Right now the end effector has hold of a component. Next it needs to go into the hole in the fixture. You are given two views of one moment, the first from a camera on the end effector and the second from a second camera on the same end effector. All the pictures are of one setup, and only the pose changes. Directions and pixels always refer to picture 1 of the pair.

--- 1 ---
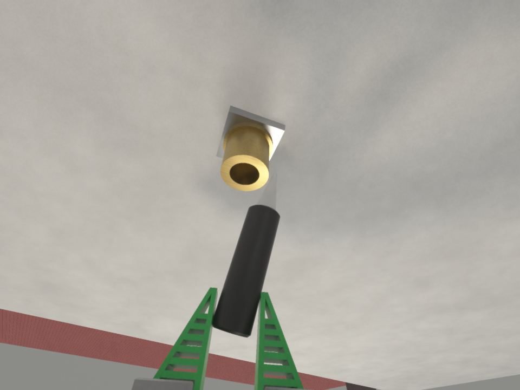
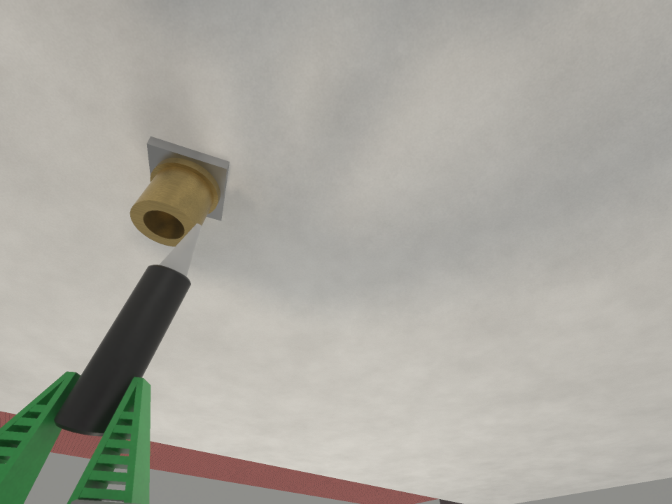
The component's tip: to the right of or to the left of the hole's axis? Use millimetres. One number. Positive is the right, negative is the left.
16.0
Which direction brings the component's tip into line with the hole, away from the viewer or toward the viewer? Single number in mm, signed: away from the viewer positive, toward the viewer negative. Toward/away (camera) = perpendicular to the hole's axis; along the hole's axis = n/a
3.6
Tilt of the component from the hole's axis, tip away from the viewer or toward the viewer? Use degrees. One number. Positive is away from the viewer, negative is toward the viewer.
-14

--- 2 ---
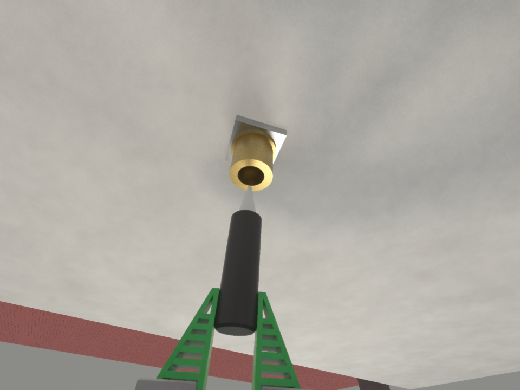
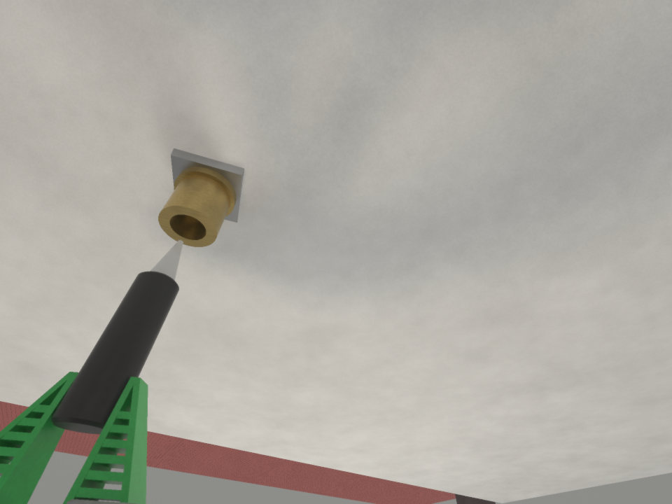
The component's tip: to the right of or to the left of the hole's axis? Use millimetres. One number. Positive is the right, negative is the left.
0.0
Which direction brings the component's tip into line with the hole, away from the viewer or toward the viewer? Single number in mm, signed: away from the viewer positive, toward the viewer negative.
0.0
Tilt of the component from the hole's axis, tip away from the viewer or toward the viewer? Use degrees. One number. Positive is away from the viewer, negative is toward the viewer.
0

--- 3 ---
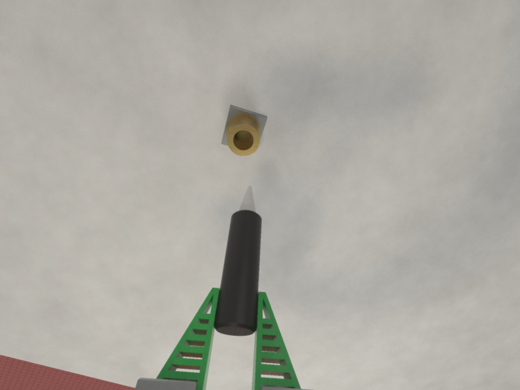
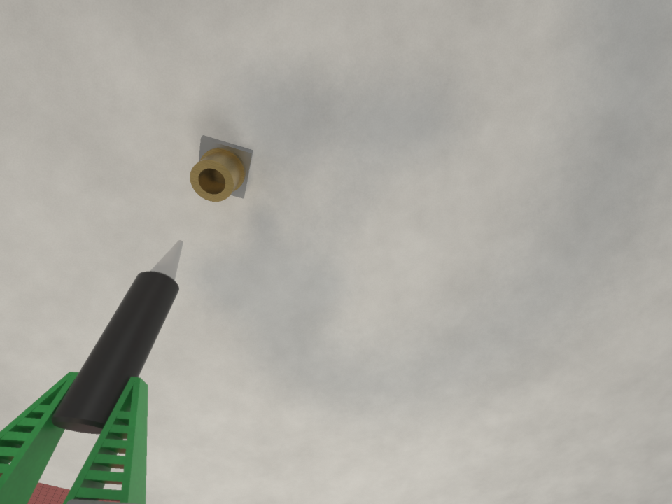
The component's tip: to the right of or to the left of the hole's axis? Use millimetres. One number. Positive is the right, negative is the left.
3.8
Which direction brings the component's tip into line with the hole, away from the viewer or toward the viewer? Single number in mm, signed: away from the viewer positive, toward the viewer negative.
-7.4
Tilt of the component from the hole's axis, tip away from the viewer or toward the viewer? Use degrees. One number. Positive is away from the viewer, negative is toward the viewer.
-18

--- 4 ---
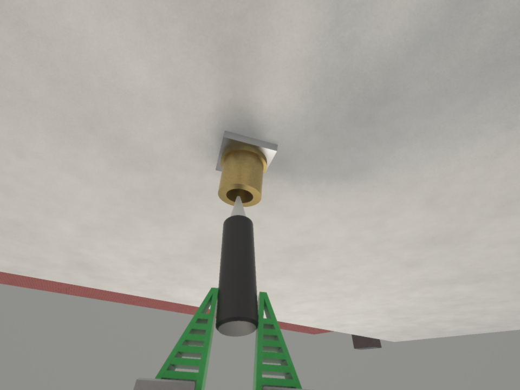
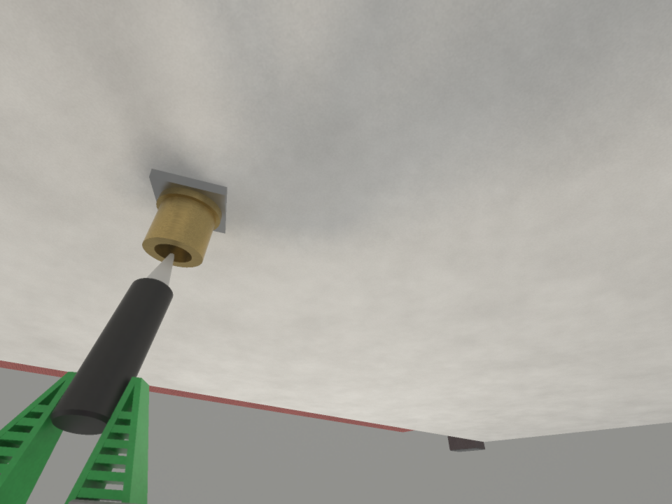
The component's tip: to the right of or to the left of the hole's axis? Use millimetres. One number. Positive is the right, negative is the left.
-0.6
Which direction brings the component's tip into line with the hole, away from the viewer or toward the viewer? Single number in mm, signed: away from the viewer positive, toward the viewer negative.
-0.6
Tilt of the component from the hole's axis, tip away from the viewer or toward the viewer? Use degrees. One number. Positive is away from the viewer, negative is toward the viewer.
19
